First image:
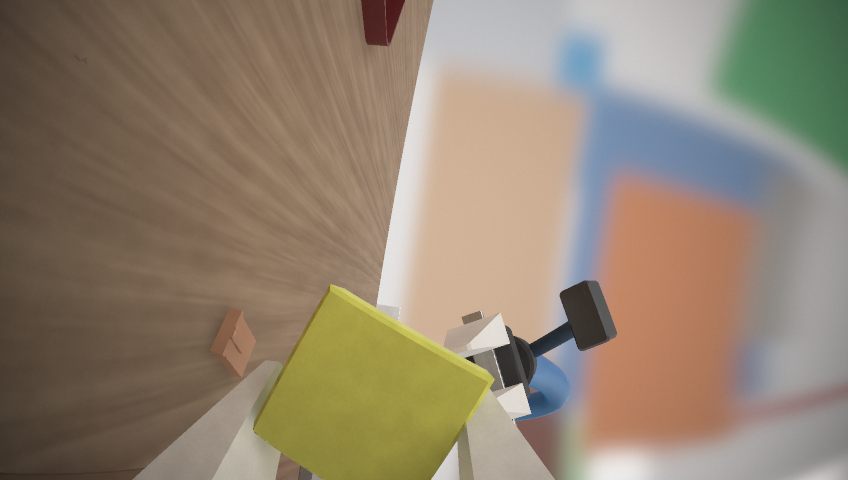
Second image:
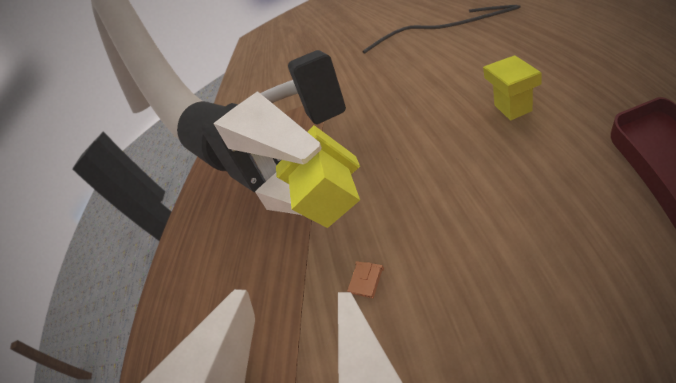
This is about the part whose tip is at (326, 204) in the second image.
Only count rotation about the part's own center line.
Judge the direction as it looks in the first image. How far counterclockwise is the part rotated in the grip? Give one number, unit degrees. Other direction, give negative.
-30
